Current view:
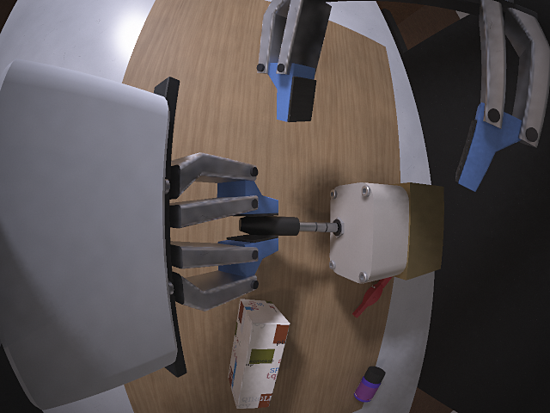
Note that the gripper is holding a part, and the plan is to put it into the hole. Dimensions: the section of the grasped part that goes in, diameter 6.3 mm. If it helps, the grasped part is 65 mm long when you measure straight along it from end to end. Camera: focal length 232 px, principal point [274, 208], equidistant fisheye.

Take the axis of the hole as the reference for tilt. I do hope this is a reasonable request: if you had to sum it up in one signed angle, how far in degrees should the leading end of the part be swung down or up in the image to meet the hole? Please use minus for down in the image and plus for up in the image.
+3°

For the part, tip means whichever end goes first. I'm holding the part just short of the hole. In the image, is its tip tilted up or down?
Down

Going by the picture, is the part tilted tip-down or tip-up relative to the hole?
tip-down
